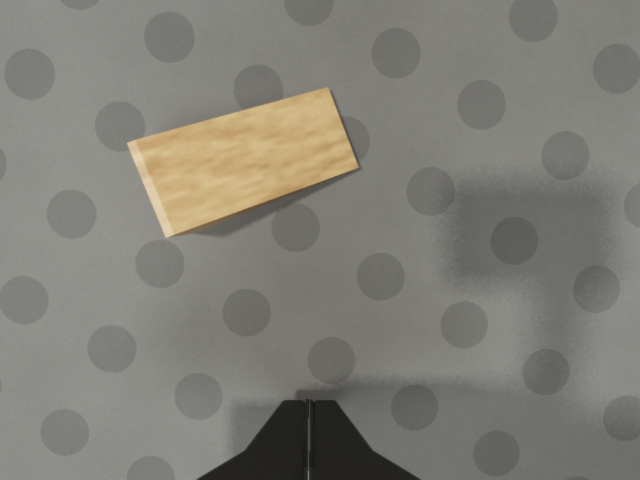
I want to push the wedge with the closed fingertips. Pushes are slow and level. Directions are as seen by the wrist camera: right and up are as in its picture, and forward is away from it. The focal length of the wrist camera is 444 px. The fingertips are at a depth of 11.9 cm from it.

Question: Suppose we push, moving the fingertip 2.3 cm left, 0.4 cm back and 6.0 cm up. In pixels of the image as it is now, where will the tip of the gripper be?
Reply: [219, 190]

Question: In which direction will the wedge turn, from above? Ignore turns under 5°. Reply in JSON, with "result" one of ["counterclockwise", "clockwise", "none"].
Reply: {"result": "clockwise"}
